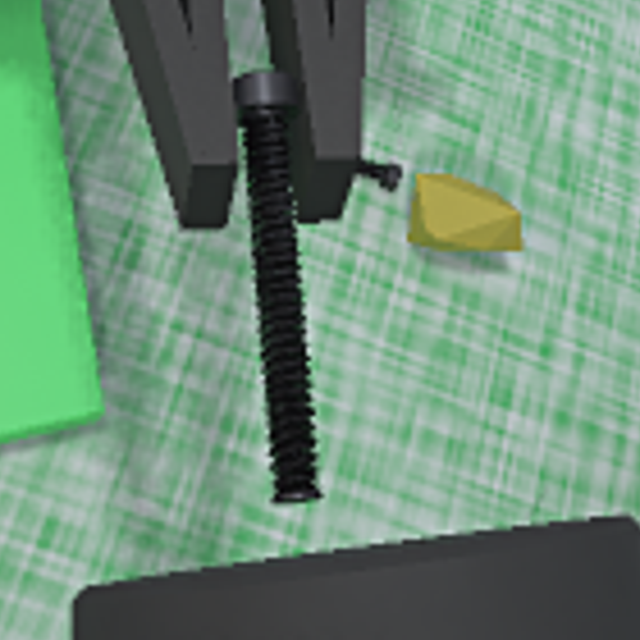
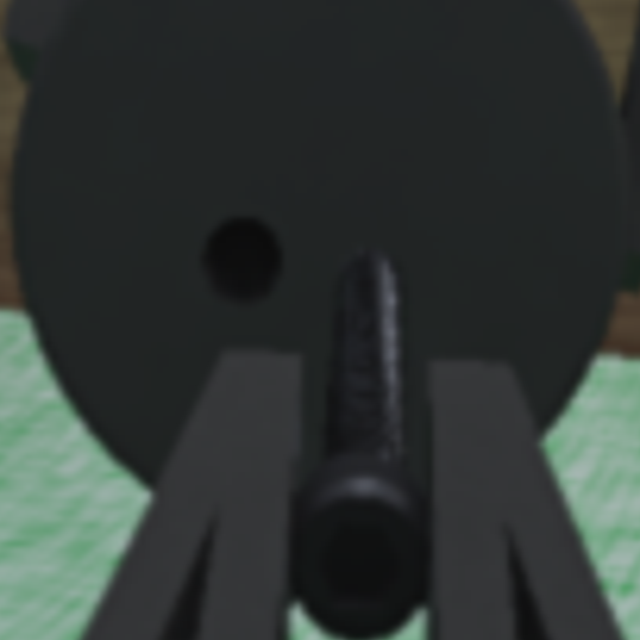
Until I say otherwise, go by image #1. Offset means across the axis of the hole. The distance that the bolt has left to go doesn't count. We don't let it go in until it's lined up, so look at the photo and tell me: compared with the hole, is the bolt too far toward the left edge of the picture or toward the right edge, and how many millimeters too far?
Toward the left edge, 7.7 mm

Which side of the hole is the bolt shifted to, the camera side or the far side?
The camera side, 1.7 mm.

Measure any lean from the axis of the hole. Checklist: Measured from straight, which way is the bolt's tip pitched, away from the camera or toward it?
The tip is pitched 3° toward the camera.

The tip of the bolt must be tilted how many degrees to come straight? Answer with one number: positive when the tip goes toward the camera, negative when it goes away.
-3°

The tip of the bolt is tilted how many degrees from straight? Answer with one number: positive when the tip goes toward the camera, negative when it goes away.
+3°
